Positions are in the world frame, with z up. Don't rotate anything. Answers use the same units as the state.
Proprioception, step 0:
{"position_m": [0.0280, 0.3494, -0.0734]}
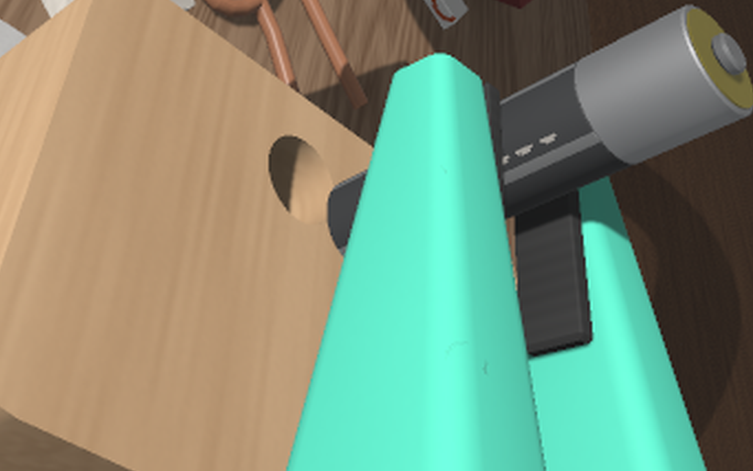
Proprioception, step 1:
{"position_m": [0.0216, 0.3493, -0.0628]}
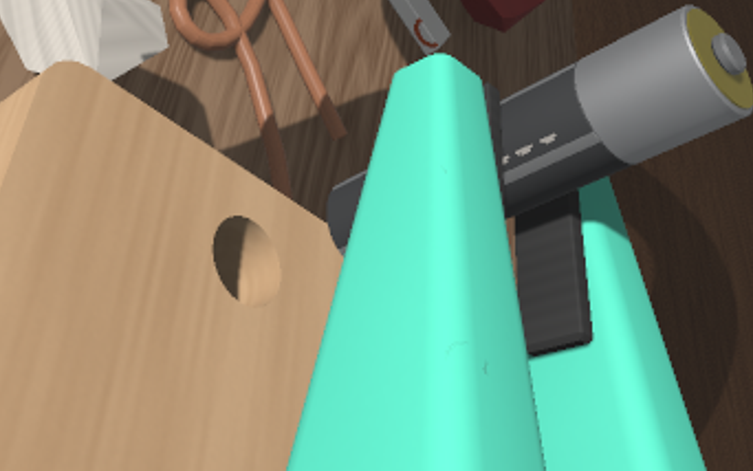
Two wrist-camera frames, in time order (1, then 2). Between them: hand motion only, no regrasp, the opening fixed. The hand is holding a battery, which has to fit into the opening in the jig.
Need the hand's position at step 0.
[0.0280, 0.3494, -0.0734]

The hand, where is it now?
[0.0216, 0.3493, -0.0628]

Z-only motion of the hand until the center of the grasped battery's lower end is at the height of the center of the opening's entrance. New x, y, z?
[0.0216, 0.3493, -0.0811]
